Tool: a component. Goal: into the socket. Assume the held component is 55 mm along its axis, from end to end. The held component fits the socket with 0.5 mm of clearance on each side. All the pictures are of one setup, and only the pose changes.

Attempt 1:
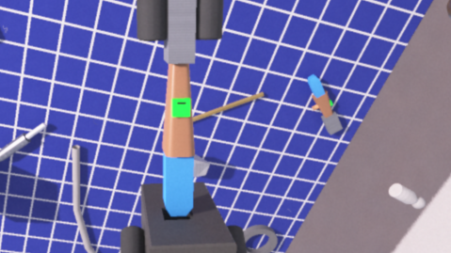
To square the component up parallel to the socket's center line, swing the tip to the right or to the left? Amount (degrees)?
0°
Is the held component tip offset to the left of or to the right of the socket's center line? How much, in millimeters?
0.0 mm
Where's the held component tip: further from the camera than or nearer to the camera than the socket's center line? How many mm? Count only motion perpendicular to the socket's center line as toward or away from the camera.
0.0 mm
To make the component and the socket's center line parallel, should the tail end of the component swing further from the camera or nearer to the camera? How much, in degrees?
0°
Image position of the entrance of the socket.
(177, 213)
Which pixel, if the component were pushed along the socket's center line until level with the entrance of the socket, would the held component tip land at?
(177, 213)
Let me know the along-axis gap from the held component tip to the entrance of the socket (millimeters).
0.2

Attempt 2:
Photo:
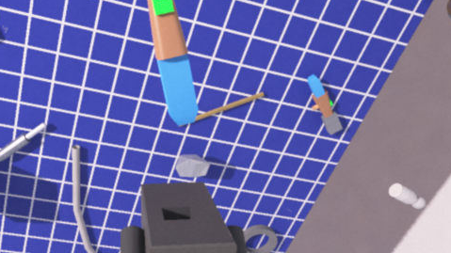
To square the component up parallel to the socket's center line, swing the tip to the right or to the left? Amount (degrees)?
12° left
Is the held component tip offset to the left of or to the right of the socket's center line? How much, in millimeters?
1.7 mm right
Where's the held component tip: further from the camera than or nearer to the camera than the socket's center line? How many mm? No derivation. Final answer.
3.2 mm further
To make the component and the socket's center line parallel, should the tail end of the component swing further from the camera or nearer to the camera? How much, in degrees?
2° further
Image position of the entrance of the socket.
(177, 213)
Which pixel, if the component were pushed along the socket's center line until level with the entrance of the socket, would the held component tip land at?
(184, 208)
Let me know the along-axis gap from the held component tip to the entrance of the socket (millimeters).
23.4

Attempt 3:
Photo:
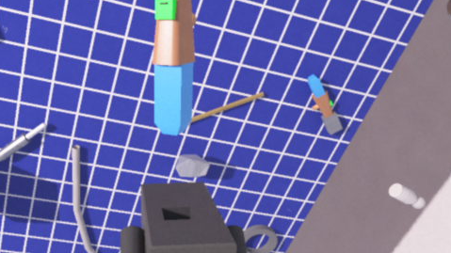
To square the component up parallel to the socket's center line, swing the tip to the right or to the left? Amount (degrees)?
1° right
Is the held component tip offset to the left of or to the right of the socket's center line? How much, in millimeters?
1.3 mm left
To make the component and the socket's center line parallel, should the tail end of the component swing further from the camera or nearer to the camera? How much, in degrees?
0°
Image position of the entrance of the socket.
(177, 213)
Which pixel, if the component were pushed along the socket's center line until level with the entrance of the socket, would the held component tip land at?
(172, 213)
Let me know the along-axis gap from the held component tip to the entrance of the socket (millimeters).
21.5

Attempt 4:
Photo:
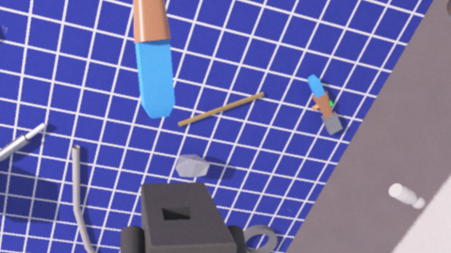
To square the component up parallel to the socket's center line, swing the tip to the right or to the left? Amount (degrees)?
5° left
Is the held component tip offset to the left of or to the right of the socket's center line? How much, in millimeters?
4.6 mm left
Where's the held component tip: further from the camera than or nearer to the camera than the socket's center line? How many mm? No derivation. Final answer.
5.4 mm nearer
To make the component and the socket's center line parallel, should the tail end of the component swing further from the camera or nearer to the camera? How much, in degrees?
4° nearer
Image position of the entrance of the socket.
(177, 213)
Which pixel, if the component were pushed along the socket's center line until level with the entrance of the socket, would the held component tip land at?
(159, 222)
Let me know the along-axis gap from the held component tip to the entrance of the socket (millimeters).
26.7

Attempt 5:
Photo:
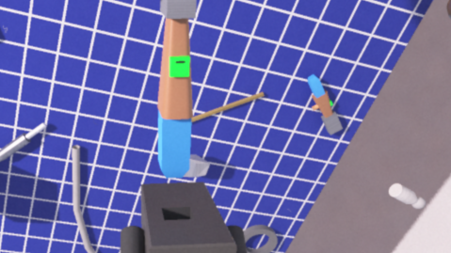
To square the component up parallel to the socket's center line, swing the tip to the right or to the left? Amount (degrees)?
1° right
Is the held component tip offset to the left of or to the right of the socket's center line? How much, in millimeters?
1.2 mm left
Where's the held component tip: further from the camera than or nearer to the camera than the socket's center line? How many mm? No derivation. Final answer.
0.5 mm nearer
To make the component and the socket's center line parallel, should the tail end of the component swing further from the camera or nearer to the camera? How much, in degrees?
8° further
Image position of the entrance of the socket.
(177, 213)
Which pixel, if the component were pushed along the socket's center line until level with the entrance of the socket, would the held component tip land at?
(172, 214)
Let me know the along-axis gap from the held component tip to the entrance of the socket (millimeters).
10.9

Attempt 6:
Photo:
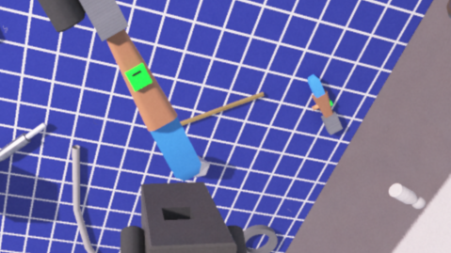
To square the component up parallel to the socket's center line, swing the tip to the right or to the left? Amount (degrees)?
25° left
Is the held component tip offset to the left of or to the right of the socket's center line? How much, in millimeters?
2.9 mm right
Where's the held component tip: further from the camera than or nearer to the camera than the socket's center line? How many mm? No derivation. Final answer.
4.3 mm nearer
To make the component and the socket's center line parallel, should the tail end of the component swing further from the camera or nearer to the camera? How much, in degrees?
14° further
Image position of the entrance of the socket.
(177, 213)
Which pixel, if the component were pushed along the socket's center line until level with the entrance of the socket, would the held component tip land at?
(189, 220)
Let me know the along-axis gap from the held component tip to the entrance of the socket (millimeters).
12.4

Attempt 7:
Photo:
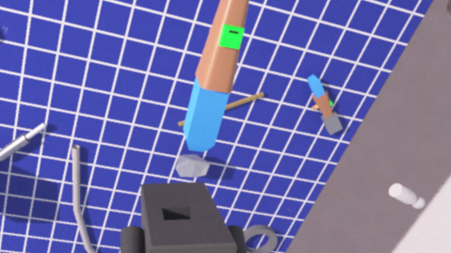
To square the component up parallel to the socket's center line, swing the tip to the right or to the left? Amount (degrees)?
12° right
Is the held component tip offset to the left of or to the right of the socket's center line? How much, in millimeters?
4.3 mm right
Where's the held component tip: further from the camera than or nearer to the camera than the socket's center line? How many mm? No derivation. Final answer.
1.0 mm nearer
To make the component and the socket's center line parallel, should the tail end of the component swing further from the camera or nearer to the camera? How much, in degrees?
11° further
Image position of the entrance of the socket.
(177, 213)
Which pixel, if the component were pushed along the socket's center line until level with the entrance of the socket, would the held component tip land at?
(194, 215)
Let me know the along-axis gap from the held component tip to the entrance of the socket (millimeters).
18.1

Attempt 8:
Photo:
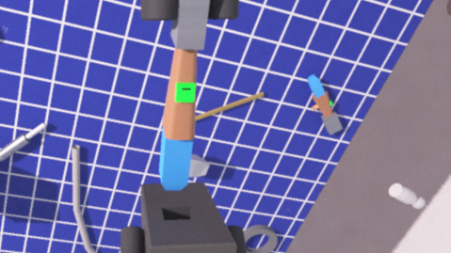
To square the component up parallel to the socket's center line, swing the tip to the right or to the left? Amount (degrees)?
5° right
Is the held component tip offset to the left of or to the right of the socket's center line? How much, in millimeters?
1.4 mm left
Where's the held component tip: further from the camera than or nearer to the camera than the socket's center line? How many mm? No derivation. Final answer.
5.0 mm further
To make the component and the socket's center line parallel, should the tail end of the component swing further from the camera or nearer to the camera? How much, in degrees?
13° further
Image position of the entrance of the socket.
(177, 213)
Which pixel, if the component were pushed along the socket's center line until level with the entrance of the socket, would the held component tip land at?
(172, 205)
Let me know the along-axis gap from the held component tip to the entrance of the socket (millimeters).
5.6
